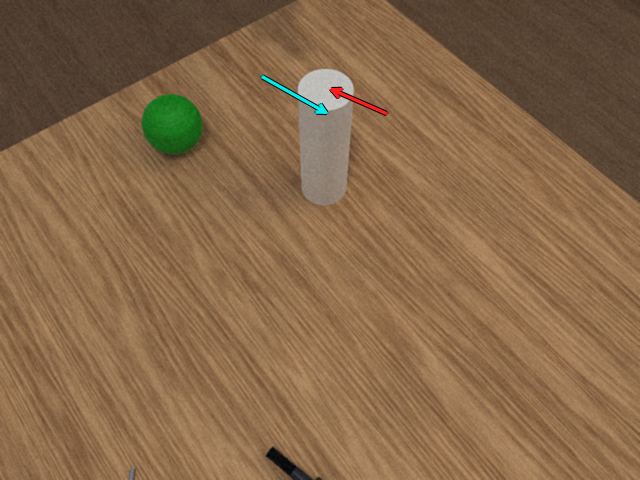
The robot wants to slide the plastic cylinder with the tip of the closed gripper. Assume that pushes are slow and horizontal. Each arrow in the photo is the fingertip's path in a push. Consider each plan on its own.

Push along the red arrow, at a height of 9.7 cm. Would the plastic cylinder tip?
Yes

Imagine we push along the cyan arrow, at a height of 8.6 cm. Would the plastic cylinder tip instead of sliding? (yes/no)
yes
